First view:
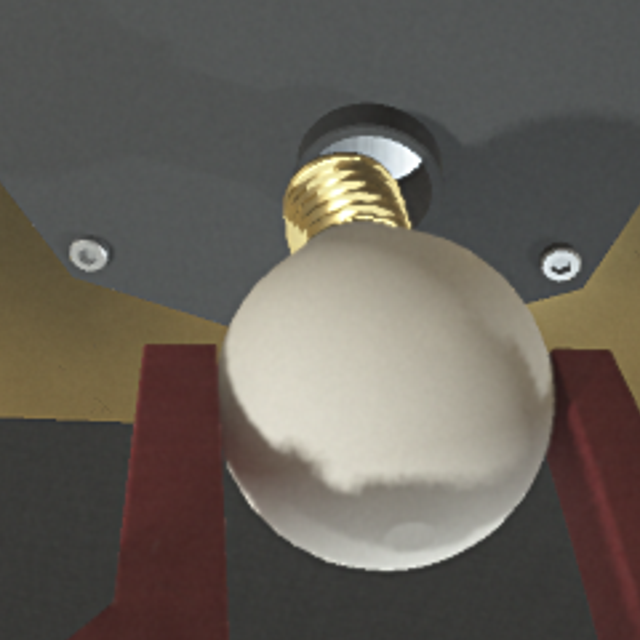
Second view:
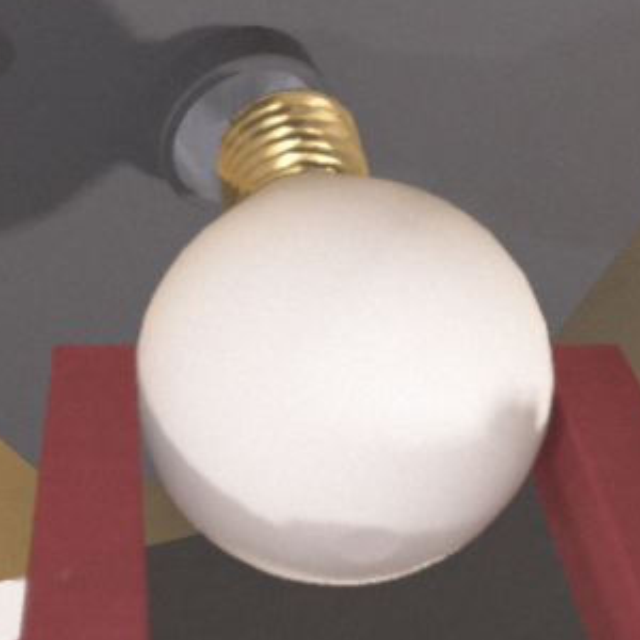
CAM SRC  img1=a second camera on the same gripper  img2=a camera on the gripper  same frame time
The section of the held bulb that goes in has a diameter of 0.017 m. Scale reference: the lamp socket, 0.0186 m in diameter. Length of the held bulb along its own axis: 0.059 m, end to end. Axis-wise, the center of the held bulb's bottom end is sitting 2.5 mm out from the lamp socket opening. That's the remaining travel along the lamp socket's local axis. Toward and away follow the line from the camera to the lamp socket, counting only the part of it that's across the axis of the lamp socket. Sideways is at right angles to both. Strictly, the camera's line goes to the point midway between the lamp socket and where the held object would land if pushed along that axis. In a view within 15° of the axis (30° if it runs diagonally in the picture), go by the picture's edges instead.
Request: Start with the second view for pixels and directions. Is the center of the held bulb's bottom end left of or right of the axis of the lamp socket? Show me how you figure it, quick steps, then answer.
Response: Leading end at (285, 147), lamp socket at (248, 139)
Gap along the axis ≈ 2.5 mm
Pushed straight in, it lands at (279, 135)
Its miss has a component of 29.8 px right
Scale that way ≈ 8.54 px/mm
Offset = 29.8 / 8.54 = 3.5 mm
So: right

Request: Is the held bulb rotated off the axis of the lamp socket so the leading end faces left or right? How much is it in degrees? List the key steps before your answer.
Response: Leading end at (285, 147)
50 mm back along its center line: (351, 467)
If it were straight, that would be at (451, 466)
The difference has a component of 88.9 px left
At about 11.34 px/mm, that's 88.9 / 11.34 = 7.8 mm
Its tail end leans asin(7.8 / 50) = 9° that way, so its leading end points right
So: 9 deg right

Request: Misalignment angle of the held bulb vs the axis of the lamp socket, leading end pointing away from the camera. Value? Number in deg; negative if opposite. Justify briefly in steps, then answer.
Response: Leading end at (285, 147)
50 mm back along its center line: (351, 467)
If it were straight, that would be at (451, 466)
The difference has a component of 32.2 px towards the camera
At about 5.98 px/mm, that's 32.2 / 5.98 = 5.4 mm
Its tail end leans asin(5.4 / 50) = 6° that way, so its leading end points away from the camera
So: +6
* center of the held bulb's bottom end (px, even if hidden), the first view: (340, 197)
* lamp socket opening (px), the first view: (368, 191)
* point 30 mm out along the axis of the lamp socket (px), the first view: (359, 325)
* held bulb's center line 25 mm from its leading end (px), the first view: (366, 314)
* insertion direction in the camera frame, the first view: [0.19, -0.73, 0.66]
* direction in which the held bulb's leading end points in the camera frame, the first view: [0.00, -0.76, 0.65]
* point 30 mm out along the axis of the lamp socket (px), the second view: (329, 306)
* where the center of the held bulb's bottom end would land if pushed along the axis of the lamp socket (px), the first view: (341, 188)

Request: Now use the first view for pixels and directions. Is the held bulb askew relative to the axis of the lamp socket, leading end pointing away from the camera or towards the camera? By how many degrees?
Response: 2 deg towards

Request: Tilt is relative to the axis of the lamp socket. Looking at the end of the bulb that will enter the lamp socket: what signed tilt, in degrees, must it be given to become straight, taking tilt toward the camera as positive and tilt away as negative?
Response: -2°

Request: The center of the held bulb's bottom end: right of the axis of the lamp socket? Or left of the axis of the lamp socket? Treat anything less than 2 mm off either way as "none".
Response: left
